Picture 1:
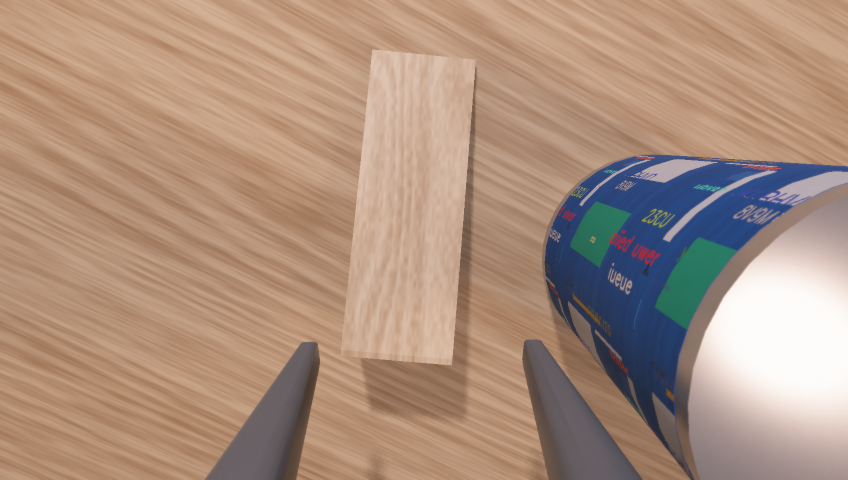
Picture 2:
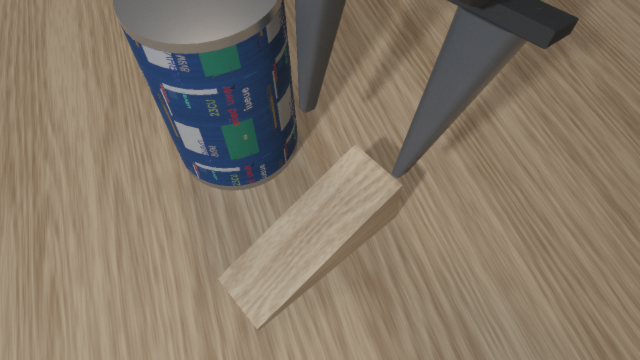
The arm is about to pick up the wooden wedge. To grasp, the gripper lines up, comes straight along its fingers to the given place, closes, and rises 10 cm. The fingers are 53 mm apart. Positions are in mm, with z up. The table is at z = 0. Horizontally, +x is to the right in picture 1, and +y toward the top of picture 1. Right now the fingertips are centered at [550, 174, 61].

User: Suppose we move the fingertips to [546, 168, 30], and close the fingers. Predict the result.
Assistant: It's held firmly, and lifts cleanly.

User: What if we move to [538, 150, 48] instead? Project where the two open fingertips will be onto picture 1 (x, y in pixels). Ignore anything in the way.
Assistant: [287, 413] and [470, 411]
